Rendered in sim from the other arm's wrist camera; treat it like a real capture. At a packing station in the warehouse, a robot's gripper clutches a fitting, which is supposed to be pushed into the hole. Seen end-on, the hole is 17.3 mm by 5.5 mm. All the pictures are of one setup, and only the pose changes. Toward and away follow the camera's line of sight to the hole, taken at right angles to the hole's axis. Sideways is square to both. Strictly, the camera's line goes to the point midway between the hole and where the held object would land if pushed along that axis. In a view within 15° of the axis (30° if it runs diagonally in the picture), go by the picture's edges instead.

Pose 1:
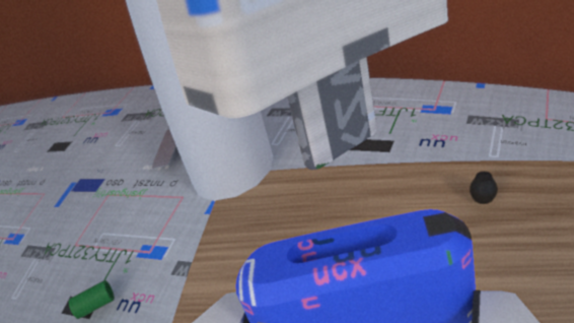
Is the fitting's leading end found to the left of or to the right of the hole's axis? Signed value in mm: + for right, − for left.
4

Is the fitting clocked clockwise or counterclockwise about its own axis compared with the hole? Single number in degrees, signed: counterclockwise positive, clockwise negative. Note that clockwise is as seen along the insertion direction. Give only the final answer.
40
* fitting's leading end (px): [342, 148]
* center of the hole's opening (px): [341, 243]

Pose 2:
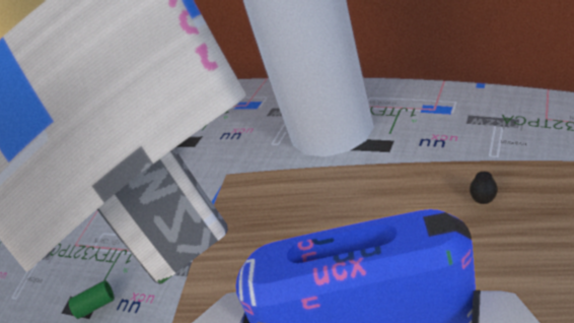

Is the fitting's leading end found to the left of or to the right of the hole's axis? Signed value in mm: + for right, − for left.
-23

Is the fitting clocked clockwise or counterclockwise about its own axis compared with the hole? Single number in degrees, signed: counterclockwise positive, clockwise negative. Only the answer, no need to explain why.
18
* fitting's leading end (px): [192, 256]
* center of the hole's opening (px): [341, 243]

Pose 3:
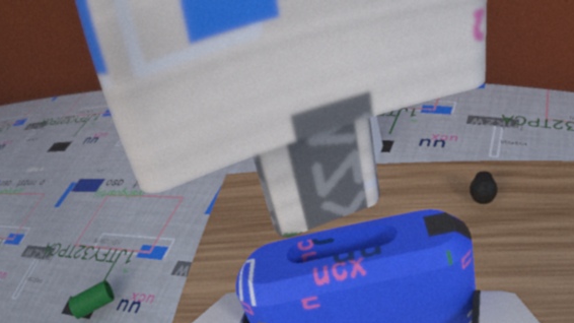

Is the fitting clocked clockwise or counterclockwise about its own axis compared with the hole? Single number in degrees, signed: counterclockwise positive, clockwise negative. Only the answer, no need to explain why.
17
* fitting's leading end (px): [328, 214]
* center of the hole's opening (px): [341, 243]

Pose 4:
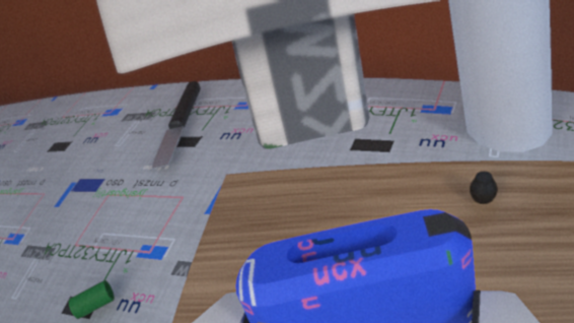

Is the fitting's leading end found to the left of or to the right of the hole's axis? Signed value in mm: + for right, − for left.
0

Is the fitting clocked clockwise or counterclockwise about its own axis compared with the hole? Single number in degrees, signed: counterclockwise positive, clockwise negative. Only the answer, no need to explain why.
0
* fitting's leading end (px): [314, 133]
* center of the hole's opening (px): [341, 243]

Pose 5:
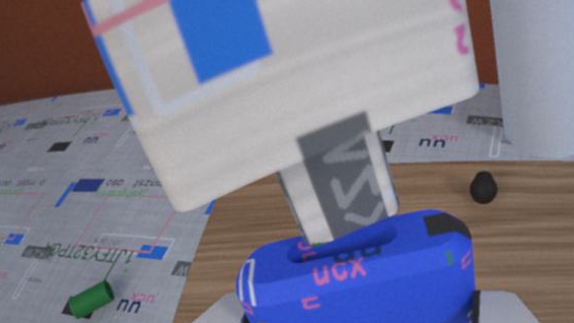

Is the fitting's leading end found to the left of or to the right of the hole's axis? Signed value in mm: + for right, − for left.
2

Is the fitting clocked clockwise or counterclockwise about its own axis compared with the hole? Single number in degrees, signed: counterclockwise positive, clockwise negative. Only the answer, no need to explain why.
11
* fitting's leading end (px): [353, 225]
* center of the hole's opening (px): [341, 243]

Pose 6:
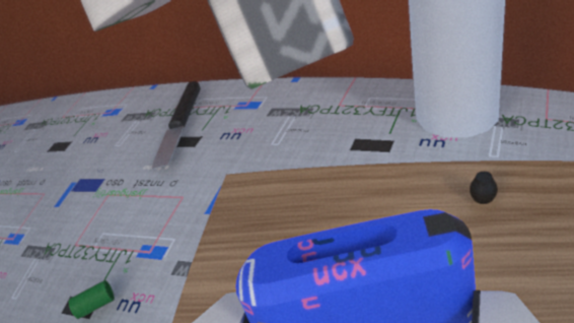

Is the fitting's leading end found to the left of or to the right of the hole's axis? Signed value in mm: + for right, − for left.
0

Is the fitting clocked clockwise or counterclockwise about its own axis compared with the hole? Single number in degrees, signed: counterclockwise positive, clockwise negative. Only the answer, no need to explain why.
-10
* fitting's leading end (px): [299, 66]
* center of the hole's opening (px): [341, 243]

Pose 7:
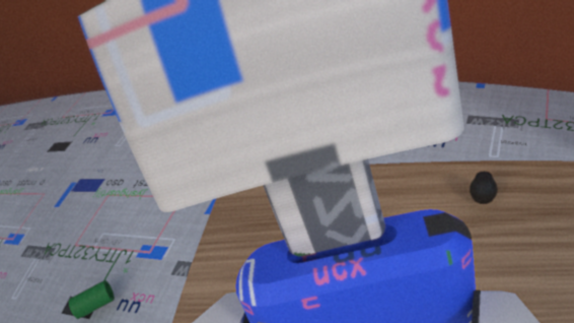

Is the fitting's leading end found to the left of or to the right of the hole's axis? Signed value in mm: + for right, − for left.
0

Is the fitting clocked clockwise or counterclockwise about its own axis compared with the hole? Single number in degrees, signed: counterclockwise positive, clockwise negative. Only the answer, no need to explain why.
-3
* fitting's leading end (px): [337, 240]
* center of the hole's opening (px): [341, 243]

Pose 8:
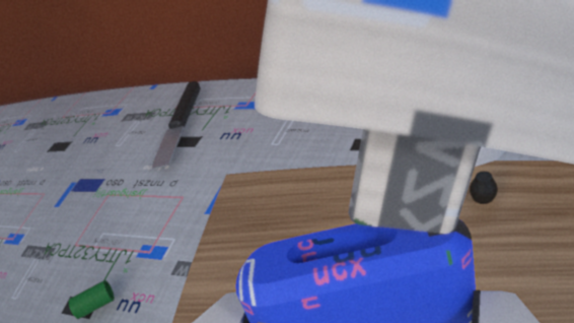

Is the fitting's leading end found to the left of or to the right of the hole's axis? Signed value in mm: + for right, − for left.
9

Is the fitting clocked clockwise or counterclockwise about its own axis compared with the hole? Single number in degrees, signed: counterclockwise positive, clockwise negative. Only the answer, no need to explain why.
-2
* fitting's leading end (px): [402, 222]
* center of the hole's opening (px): [341, 243]
